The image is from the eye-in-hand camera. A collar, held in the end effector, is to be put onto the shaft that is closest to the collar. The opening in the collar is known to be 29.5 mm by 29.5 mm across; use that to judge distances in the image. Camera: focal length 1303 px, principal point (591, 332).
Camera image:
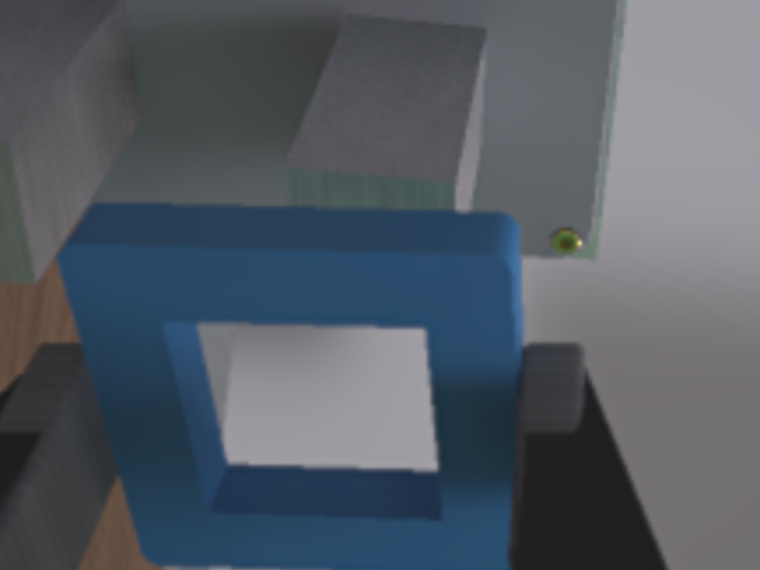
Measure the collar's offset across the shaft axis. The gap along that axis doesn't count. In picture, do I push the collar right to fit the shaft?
Yes
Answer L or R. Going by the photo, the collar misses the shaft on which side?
L
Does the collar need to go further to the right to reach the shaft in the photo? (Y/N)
Y
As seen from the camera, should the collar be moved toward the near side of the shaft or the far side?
far
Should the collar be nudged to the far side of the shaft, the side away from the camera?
Yes
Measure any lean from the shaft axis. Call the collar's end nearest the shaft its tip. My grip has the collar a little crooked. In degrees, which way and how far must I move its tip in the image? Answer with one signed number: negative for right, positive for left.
1.8°
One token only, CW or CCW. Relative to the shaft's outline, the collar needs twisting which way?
CW
